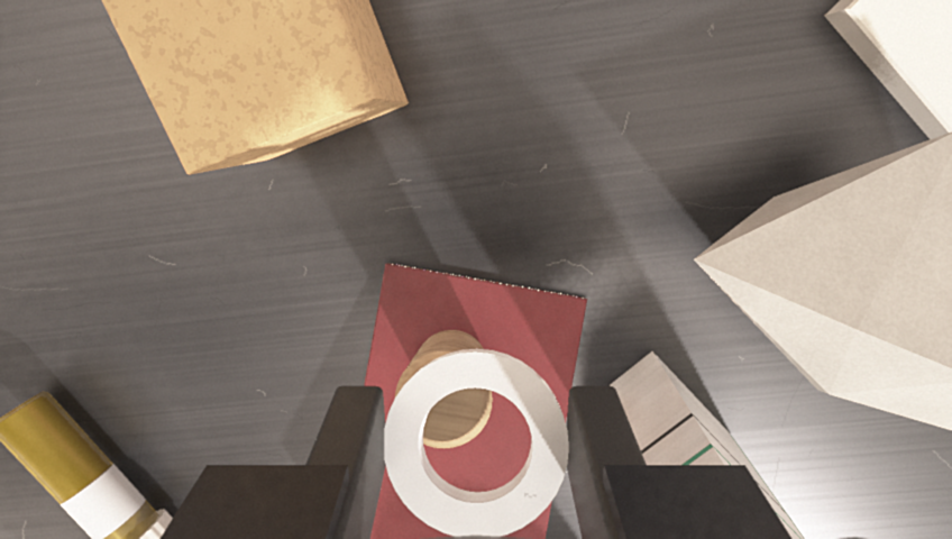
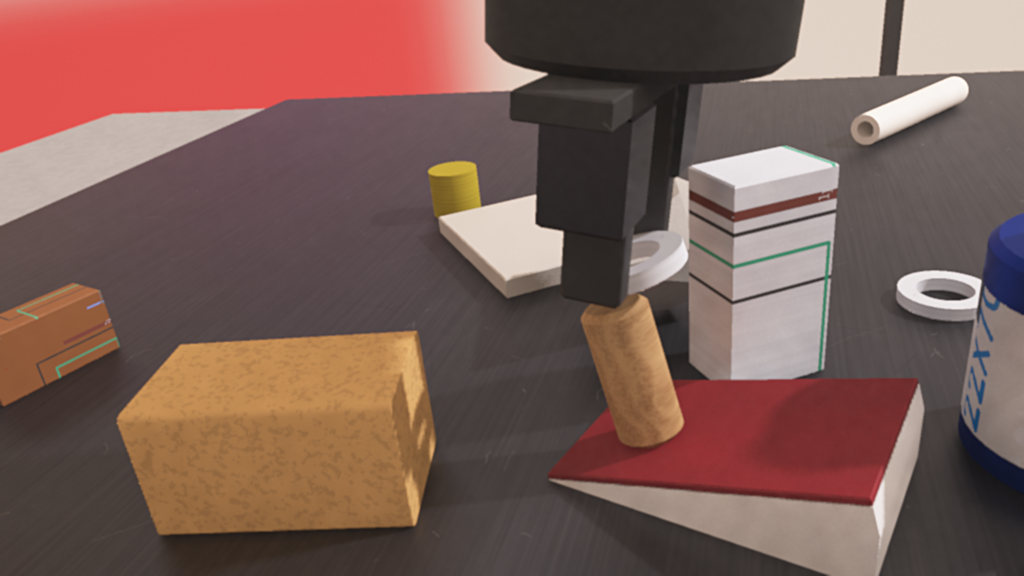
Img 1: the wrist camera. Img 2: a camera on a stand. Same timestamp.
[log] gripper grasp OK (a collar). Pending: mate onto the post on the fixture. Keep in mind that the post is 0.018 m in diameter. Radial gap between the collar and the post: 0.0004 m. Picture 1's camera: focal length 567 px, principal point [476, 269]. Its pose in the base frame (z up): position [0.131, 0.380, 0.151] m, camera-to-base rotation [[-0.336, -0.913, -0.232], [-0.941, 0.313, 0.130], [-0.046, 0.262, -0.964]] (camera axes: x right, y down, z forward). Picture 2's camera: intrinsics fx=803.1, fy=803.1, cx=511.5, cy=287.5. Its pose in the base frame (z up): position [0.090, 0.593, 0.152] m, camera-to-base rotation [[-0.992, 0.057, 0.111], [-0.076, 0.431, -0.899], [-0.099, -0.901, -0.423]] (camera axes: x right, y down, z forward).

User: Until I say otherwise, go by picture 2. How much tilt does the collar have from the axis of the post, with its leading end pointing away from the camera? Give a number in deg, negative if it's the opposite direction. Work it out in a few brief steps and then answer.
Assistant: If it were straight, the collar would be seen about 73° from end-on
It's seen about 70° from end-on
Its rear end leans 73 - 70 = 3° closer to the camera, so its leading end points farther from the camera
=> 3
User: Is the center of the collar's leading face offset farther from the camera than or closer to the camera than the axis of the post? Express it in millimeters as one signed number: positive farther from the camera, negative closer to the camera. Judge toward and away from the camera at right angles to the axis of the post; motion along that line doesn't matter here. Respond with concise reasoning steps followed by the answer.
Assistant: Picture 2: leading end at [630, 272], post at [612, 303]
Picture 1: leading end at [476, 437], post at [442, 402]
Let g be the gap along the axis, d the offset away from picture 2's camera, and s the offset to the right in picture 2
s ≈ 6.8 mm
In picture 2 it looks 6.2 mm out along the axis: 0.95 g + 0.32 d - 0.01 s = 6.2
In picture 1 it looks 7.1 mm across the axis (right is positive): 0.8 d + 0.6 s = 7.1
Solving: g = 5.3 mm, d = 3.8 mm
=> 3.8
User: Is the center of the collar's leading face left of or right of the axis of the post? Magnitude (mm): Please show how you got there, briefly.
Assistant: Leading end at [630, 272], post at [612, 303]
Gap along the axis ≈ 5.3 mm
Pushed straight on, it lands at [636, 291]
Its miss has a component of 26.5 px right
Scale that way ≈ 3.88 px/mm
Offset = 26.5 / 3.88 = 6.8 mm
=> right, 6.8 mm
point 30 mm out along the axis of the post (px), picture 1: [429, 457]
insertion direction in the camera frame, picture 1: [0.00, 0.00, 1.00]
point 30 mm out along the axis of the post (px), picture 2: [578, 193]
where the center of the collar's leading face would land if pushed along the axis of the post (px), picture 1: [476, 428]
